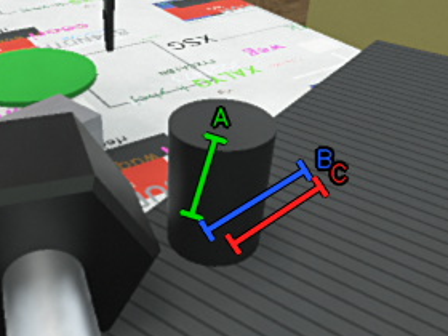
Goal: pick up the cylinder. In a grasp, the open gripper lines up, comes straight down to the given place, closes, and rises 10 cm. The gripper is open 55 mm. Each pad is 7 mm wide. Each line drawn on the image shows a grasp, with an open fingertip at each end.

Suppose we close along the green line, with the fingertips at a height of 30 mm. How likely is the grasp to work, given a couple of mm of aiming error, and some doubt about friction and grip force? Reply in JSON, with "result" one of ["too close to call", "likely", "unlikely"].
{"result": "likely"}
